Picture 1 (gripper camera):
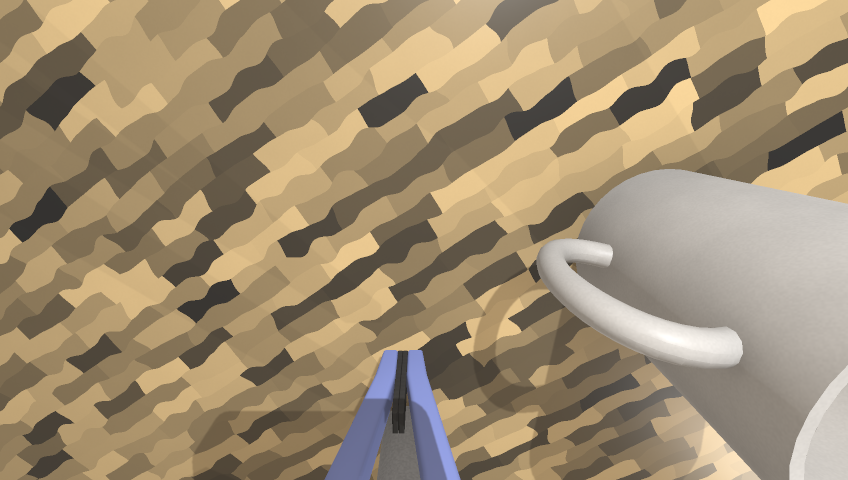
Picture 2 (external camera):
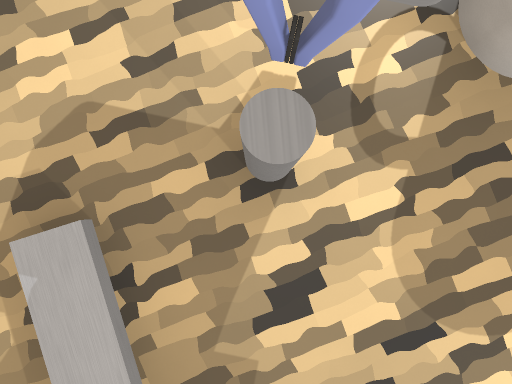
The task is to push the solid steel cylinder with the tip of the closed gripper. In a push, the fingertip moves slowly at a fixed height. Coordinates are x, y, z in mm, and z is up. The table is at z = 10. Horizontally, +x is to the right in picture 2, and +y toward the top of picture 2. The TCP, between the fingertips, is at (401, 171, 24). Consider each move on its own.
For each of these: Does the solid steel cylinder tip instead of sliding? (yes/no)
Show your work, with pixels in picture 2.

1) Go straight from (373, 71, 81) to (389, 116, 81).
Center of mass: (272, 145)
Path: (232, 253) to (271, 146)
The push is 71 mm up, and the edge of the base is 13 mm past the center of mass.
Tipping takes table friction over about 0.2, and most tables have more.
Answer: yes

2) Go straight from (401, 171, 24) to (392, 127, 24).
Center of mass: (272, 145)
Path: (290, 53) to (273, 137)
The push is 14 mm up, and the edge of the base is 13 mm past the center of mass.
Tipping takes table friction over about 0.9, and most tables have less.
Answer: no
